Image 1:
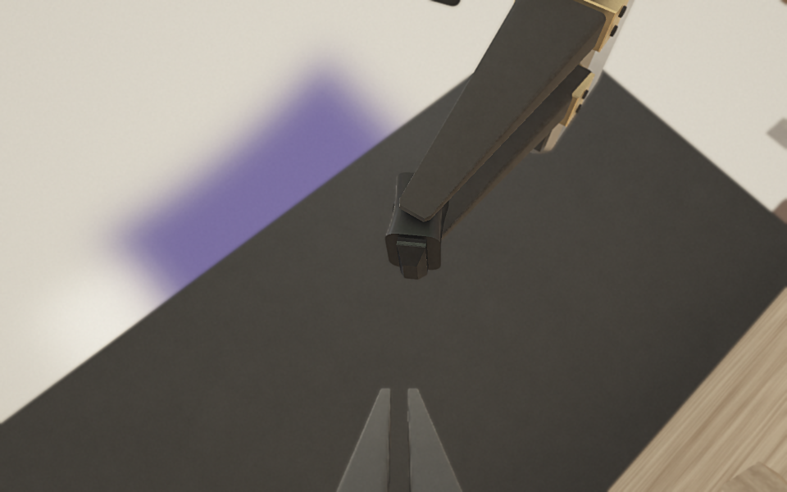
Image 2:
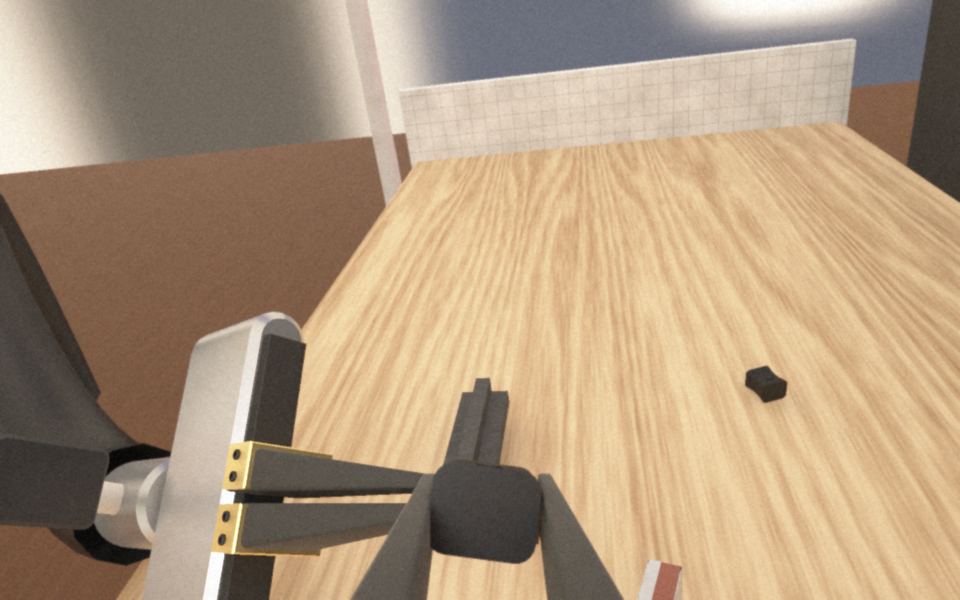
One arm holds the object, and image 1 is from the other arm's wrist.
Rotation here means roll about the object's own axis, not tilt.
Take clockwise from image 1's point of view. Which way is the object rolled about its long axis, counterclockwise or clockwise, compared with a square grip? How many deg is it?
counterclockwise, 7 deg
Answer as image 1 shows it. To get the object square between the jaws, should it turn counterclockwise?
no
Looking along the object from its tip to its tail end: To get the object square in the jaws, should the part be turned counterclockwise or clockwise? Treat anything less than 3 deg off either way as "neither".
clockwise
